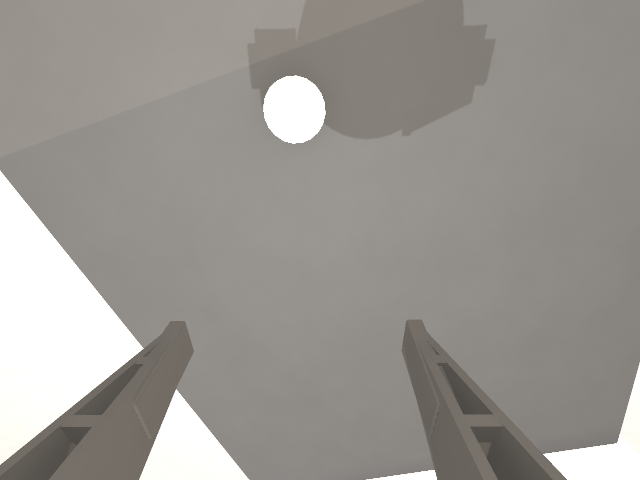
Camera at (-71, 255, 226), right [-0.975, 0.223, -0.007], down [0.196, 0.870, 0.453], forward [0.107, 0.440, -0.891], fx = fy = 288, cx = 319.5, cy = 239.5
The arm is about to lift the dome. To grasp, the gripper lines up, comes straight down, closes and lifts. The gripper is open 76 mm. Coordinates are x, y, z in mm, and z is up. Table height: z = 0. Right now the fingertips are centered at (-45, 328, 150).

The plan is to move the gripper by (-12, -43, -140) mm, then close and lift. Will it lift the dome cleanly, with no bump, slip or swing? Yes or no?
No
